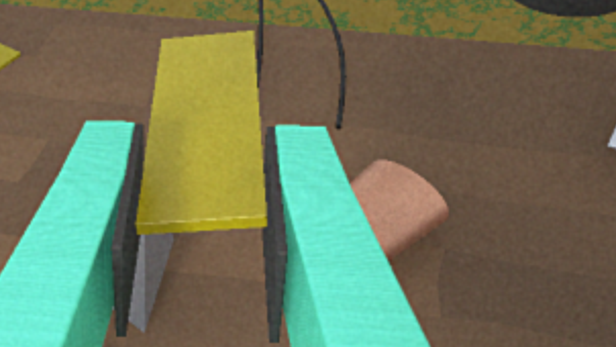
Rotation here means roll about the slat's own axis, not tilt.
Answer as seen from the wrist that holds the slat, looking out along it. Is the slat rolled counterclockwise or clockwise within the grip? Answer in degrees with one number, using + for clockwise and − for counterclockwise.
-6.8

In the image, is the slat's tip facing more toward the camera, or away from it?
away

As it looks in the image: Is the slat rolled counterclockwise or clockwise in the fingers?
counterclockwise

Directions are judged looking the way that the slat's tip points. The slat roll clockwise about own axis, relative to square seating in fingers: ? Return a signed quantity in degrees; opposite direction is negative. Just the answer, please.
-6.8

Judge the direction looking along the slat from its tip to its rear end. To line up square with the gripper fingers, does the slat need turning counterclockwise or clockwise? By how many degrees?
counterclockwise, 6.8°
